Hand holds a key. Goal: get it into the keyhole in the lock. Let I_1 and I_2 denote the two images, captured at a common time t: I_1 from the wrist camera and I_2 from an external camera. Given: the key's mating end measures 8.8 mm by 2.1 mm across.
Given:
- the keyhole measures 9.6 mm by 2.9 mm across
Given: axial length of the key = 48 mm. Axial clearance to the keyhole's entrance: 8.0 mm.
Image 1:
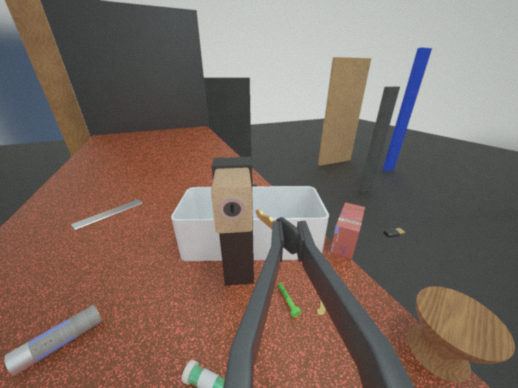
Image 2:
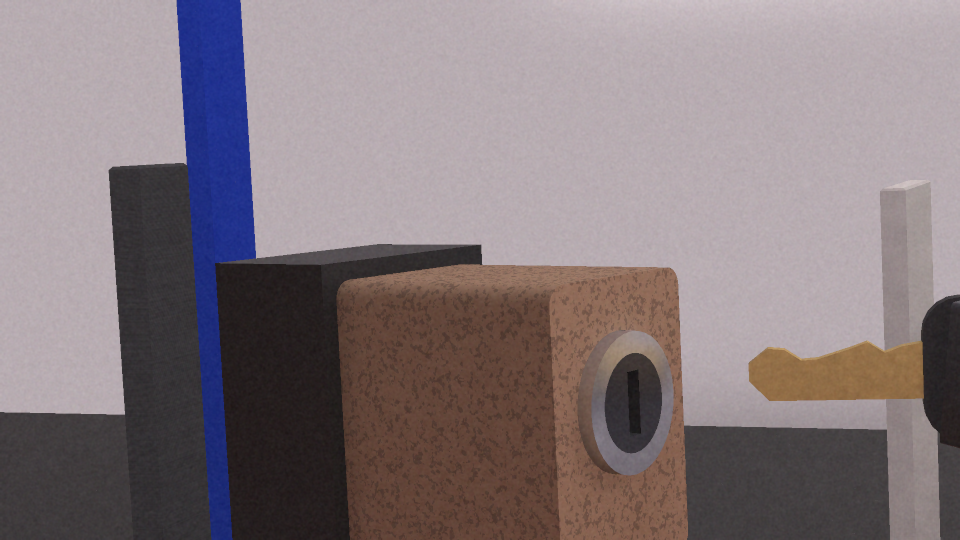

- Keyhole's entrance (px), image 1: (232, 209)
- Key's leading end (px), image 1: (256, 211)
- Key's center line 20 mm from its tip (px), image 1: (271, 223)
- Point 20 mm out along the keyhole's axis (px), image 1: (231, 223)
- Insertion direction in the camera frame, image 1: [-0.09, -0.47, 0.88]
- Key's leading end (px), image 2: (748, 371)
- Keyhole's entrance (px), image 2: (633, 403)
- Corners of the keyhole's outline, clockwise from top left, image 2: (626, 372), (638, 369), (640, 433), (629, 436)
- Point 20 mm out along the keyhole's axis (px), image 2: (752, 412)
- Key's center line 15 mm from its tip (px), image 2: (848, 369)
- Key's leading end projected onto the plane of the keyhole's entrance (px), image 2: (704, 369)
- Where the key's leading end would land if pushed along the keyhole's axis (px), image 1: (255, 205)
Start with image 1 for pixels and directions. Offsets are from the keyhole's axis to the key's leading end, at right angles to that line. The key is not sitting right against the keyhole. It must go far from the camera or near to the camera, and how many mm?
Far from the camera, by 1.9 mm.
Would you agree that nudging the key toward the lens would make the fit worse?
Yes
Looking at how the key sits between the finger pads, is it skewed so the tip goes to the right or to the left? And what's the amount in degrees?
34° left
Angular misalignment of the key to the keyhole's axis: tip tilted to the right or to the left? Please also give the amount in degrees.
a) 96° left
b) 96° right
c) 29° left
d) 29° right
c
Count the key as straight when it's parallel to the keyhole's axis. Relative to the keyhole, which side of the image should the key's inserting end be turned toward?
Right
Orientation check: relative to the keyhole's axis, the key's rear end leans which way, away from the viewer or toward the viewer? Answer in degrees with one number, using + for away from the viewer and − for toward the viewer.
1
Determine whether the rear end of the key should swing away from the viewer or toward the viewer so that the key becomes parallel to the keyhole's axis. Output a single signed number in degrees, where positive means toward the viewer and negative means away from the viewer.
1
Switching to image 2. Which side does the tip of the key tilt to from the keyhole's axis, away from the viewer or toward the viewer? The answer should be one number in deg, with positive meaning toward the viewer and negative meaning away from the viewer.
29
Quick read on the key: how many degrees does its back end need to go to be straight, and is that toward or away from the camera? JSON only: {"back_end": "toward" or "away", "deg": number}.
{"back_end": "toward", "deg": 29}
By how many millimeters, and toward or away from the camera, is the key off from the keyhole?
19.0 mm away from the camera.
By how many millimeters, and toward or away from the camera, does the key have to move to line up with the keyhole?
19.0 mm toward the camera.
